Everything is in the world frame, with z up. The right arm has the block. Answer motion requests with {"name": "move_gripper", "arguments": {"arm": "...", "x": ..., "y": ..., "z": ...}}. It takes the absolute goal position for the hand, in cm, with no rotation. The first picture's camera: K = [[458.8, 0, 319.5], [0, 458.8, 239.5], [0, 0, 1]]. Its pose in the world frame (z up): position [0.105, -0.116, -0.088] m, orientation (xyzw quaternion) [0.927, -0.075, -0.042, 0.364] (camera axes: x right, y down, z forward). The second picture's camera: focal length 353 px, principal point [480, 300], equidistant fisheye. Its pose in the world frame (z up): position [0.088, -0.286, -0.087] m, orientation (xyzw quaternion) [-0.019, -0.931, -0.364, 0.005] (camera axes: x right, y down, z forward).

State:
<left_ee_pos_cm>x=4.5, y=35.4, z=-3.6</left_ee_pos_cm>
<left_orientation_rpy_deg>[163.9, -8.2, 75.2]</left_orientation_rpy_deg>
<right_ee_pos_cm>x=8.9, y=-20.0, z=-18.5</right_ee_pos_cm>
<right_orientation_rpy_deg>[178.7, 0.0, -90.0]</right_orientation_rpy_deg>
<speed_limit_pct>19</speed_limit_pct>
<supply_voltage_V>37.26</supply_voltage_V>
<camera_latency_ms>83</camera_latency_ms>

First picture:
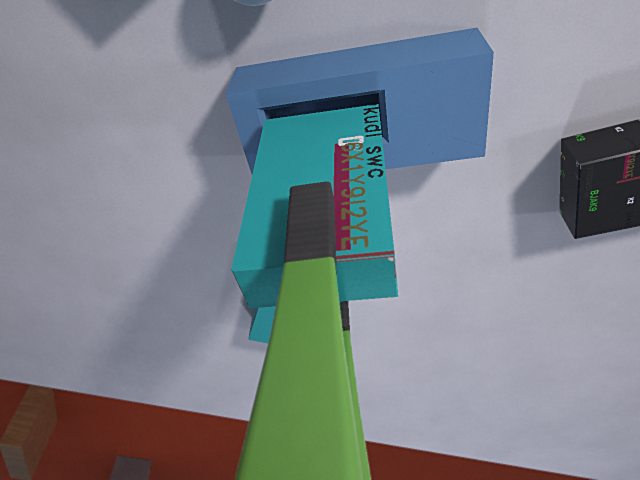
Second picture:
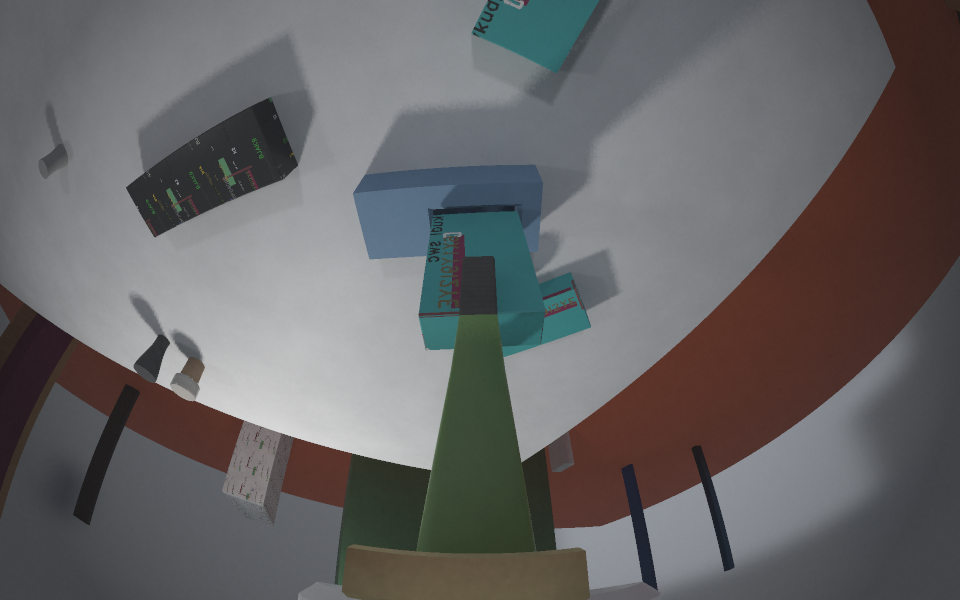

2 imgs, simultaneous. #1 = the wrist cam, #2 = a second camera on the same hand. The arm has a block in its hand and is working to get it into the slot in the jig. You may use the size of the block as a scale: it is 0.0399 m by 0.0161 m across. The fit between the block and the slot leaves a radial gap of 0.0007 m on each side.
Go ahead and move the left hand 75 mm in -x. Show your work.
Now at x=4.5, y=35.4, z=-3.6
Move by x=-7.5, y=0.0, z=0.0
x: 4.5 - 7.5 = -3.0
y: 35.4 + 0.0 = 35.4
z: -3.6 + 0.0 = -3.6
=> {"name": "move_gripper", "arguments": {"arm": "left", "x": -3.0, "y": 35.4, "z": -3.6}}
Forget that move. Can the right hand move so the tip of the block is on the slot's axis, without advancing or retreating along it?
{"name": "move_gripper", "arguments": {"arm": "right", "x": 8.9, "y": -20.0, "z": -18.5}}
